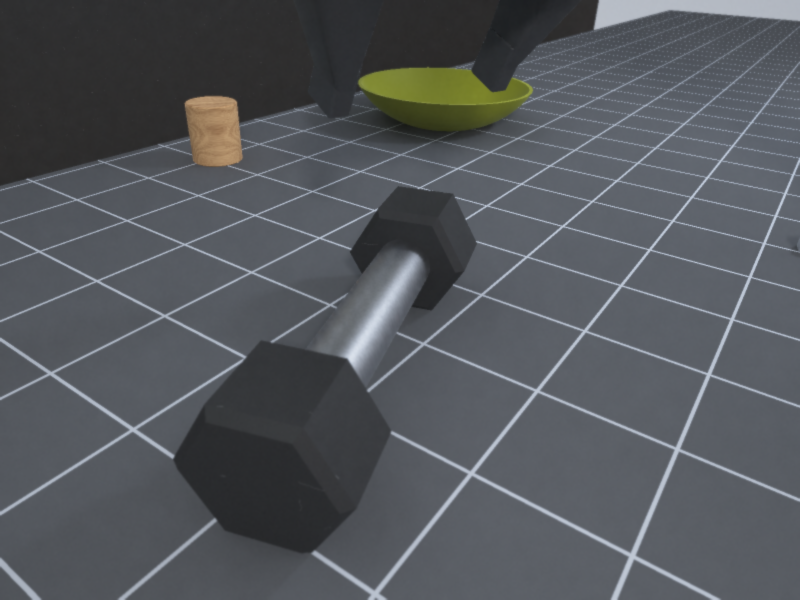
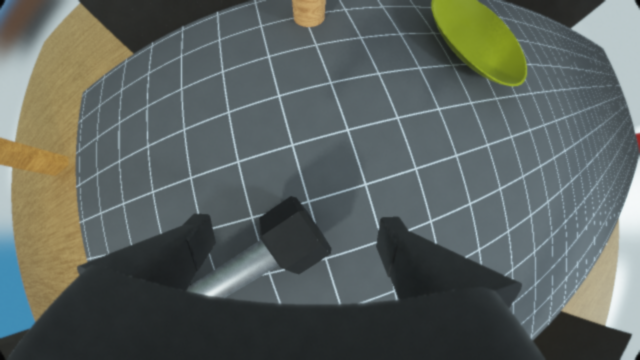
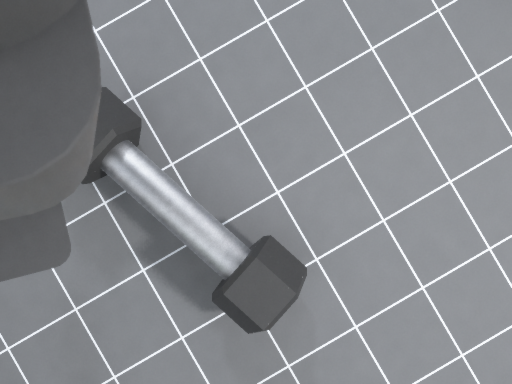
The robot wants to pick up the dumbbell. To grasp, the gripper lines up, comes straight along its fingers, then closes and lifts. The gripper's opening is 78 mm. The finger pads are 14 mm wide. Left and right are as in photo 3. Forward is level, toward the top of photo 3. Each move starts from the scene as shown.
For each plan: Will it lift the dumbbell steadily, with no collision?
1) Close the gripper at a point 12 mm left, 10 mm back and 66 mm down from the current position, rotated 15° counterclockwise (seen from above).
No.
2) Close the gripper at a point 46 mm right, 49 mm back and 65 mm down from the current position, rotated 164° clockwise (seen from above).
No.
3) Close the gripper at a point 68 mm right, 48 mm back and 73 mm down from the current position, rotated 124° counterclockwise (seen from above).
Yes.
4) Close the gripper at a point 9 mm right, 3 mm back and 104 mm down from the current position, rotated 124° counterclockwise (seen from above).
No.
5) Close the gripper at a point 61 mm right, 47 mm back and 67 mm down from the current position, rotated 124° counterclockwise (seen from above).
Yes.
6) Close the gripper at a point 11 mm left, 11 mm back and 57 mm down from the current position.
No.
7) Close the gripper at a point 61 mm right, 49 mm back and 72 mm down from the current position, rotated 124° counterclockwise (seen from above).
Yes.
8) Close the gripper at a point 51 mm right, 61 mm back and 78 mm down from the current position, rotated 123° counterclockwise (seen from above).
Yes.
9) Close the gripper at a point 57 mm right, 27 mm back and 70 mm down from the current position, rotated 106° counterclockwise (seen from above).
No.
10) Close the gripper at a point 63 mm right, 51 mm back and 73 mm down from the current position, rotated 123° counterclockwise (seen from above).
Yes.
